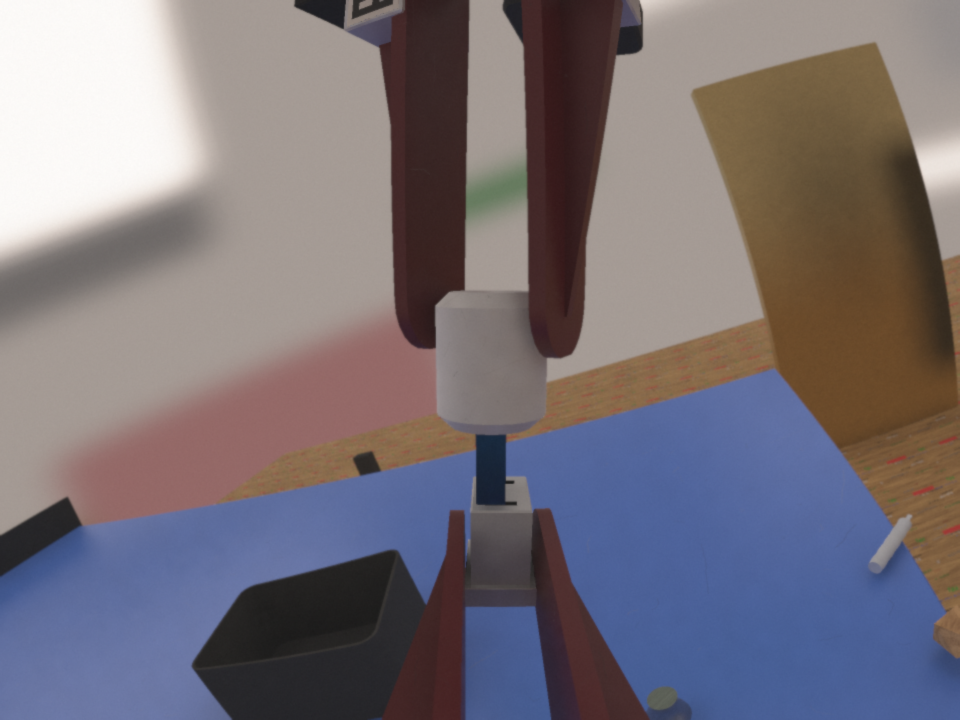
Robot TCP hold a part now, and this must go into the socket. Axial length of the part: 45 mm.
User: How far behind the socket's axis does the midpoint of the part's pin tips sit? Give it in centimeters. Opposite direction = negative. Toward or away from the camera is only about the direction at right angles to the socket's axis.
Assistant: -0.2

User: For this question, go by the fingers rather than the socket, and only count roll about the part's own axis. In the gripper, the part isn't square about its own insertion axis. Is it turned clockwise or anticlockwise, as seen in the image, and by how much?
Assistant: anticlockwise, 26°

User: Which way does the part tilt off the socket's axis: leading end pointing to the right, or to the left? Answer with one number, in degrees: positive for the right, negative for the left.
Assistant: 0

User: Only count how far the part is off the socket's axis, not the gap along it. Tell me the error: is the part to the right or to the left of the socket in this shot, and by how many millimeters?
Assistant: To the left, 2 millimeters

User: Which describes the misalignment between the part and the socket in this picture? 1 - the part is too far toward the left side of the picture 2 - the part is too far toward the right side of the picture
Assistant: 1
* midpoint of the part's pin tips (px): x=491, y=493
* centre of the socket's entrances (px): x=500, y=492
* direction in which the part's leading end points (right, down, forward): [0.00, 0.99, 0.15]
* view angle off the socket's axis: 67°

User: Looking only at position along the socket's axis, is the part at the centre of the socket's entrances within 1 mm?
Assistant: yes
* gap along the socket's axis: 0.0 cm
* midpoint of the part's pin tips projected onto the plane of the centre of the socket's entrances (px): x=491, y=494
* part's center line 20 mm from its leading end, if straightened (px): x=491, y=407
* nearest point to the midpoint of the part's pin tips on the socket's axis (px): x=500, y=490
